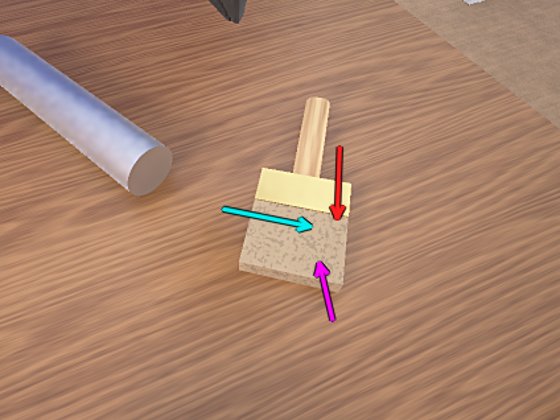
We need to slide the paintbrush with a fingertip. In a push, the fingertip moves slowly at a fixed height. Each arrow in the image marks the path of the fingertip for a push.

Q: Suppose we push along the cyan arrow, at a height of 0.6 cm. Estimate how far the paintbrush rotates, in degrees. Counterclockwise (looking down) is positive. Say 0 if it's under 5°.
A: 25

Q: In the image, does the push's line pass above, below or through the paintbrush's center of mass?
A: Below it

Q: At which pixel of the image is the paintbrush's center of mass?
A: (302, 194)

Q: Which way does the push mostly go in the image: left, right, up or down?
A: right

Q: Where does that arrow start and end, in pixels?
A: From (224, 209) to (309, 226)
